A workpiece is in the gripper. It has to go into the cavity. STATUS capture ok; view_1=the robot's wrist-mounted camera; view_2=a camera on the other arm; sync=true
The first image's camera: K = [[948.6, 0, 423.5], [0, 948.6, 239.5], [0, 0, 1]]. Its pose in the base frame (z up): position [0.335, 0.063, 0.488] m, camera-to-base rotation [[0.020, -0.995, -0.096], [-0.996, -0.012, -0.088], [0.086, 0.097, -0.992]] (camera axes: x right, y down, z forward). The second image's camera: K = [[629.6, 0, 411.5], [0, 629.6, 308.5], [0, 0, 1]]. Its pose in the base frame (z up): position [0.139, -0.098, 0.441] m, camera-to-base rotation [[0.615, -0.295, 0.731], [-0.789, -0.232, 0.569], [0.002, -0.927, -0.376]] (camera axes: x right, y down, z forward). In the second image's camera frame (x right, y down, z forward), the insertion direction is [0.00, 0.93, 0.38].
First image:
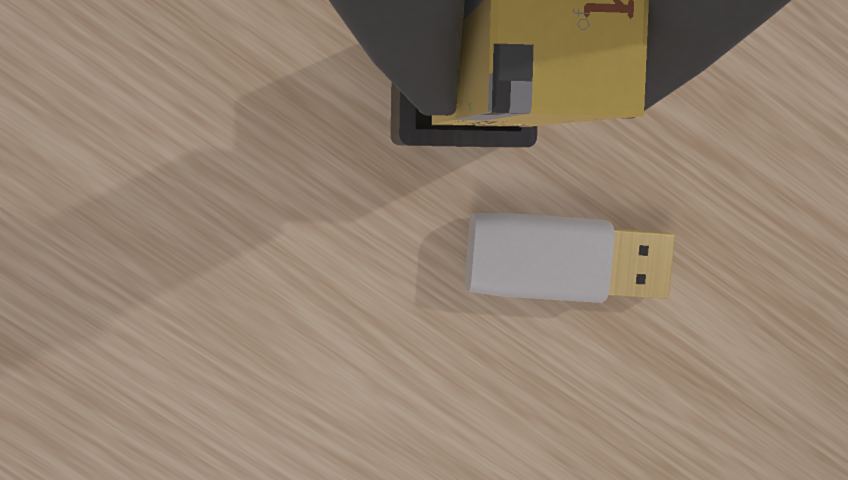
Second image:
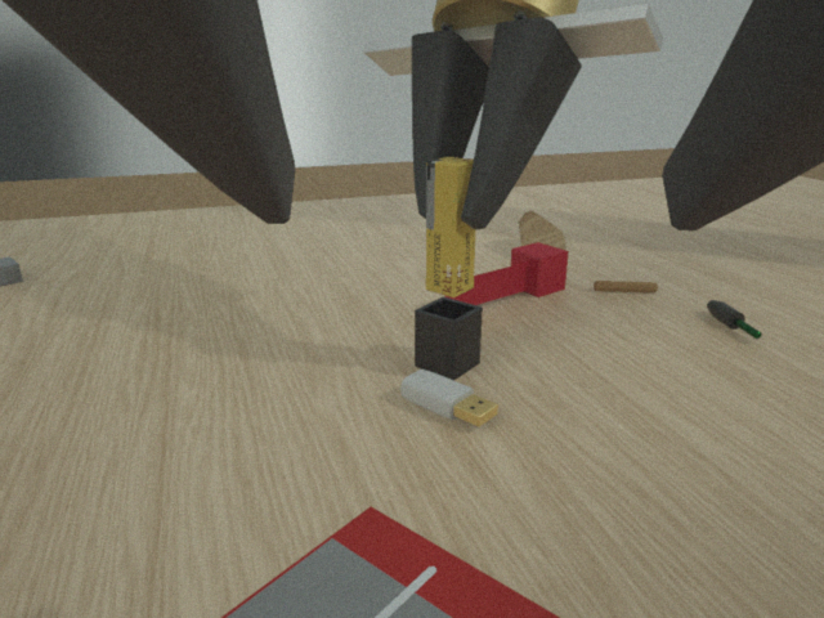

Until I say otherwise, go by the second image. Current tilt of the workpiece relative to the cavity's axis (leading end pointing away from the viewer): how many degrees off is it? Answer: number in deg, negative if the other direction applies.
0
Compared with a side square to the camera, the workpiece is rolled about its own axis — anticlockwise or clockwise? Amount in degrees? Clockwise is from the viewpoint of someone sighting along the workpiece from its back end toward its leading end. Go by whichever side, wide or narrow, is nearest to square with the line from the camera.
34° clockwise
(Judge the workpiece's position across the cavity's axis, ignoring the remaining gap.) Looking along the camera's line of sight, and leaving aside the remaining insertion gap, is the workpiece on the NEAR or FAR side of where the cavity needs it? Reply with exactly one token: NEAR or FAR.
NEAR
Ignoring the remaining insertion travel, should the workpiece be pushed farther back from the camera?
Yes.
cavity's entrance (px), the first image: [470, 76]
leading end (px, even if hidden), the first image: [481, 75]
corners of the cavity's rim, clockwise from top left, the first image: [417, 19], [524, 23], [521, 131], [415, 129]
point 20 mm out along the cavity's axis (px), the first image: [490, 65]
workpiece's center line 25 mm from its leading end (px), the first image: [512, 60]
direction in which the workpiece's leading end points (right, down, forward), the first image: [-0.09, -0.10, 0.99]
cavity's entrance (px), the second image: [448, 309]
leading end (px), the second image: [449, 289]
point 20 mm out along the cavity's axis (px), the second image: [450, 264]
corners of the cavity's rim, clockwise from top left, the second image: [421, 310], [444, 299], [476, 307], [454, 319]
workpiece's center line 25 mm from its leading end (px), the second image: [451, 232]
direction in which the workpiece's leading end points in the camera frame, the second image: [0.00, 0.93, 0.38]
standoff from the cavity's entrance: 0.0091 m
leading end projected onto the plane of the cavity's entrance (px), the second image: [449, 309]
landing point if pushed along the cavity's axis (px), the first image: [473, 79]
